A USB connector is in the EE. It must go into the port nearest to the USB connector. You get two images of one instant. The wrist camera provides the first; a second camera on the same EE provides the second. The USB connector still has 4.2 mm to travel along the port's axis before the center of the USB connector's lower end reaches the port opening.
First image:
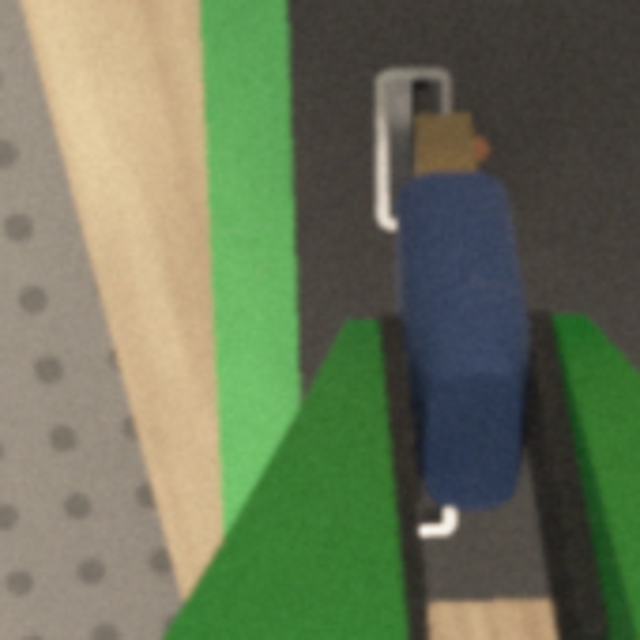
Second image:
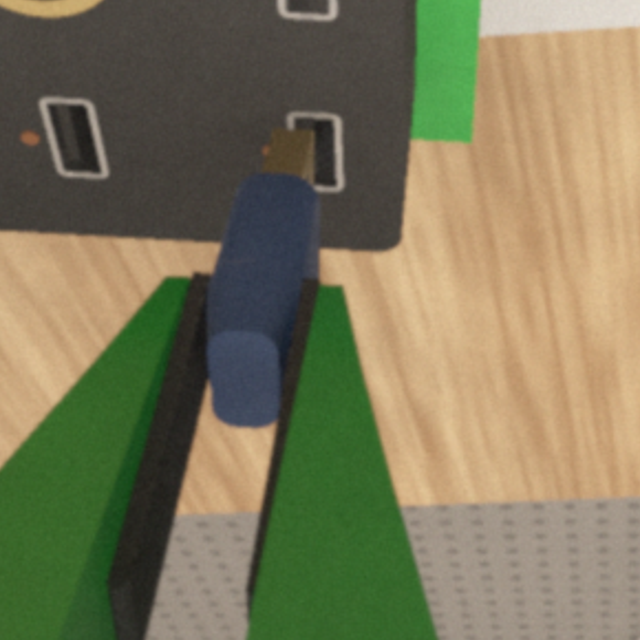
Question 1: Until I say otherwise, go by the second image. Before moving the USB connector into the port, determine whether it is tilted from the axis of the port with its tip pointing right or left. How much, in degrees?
2° right
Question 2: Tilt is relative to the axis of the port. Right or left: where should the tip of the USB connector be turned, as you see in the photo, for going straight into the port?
left
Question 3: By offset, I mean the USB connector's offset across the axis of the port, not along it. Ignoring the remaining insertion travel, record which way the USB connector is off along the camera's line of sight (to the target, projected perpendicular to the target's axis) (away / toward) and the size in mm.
Toward, 1 mm
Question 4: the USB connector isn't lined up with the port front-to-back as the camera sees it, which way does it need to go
back, away from the camera
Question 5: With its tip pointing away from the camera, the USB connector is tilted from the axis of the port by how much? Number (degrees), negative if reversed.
15
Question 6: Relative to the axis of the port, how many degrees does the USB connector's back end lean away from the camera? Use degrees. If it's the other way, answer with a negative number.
-15
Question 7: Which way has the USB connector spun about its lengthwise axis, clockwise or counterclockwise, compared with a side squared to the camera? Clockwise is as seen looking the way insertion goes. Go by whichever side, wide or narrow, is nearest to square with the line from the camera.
counterclockwise
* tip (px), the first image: [441, 176]
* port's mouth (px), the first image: [414, 149]
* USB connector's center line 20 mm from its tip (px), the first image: [457, 315]
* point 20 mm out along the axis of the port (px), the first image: [427, 220]
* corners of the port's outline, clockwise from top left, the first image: [384, 78], [442, 77], [443, 219], [387, 220]
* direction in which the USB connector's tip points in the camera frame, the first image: [-0.05, -0.59, 0.81]
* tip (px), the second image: [294, 172]
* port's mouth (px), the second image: [315, 152]
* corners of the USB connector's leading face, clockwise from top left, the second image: [273, 126], [313, 129], [314, 216], [275, 213]
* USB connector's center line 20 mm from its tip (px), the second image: [268, 278]
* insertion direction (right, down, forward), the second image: [0.03, -0.76, 0.65]
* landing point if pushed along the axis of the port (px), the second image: [298, 145]
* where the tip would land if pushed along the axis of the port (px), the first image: [438, 162]
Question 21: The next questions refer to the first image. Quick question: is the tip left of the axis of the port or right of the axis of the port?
right
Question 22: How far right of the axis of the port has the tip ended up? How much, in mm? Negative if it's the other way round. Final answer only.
2
